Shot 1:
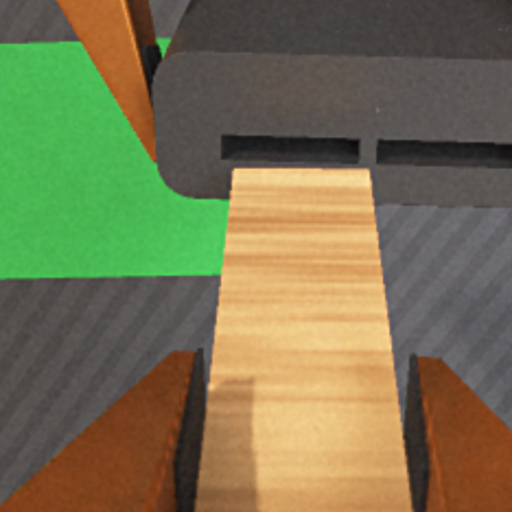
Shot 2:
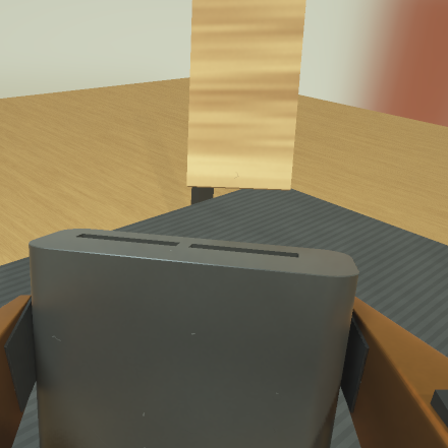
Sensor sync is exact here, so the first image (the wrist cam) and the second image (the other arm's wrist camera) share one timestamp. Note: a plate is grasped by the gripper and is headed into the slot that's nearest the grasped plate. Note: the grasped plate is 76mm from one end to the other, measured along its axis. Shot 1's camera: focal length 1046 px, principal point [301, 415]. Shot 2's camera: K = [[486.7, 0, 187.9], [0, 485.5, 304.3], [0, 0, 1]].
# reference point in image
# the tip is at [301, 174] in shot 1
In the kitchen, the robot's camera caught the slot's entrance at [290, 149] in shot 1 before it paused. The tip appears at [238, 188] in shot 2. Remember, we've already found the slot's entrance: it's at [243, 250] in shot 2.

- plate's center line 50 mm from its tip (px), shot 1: [302, 366]
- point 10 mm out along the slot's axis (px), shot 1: [288, 172]
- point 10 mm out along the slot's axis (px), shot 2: [247, 200]
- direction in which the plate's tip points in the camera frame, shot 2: [-0.03, 0.97, 0.26]
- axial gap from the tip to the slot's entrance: 12 mm
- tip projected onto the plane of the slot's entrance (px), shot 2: [233, 250]
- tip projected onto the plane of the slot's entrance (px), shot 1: [303, 145]
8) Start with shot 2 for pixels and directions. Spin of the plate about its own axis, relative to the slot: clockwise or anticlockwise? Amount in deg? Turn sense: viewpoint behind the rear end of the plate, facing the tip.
0 deg
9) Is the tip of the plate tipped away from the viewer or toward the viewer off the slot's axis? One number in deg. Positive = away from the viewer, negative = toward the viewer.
-3
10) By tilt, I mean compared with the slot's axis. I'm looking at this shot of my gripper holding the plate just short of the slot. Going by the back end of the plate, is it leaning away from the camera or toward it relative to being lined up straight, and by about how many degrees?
Away from the camera, 3°
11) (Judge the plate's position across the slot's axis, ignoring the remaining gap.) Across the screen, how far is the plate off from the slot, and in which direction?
2 mm to the left
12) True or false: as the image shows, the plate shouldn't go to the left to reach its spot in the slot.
True
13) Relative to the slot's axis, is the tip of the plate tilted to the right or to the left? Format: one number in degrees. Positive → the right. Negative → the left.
+1
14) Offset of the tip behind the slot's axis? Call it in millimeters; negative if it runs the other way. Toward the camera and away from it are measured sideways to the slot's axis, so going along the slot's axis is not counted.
0
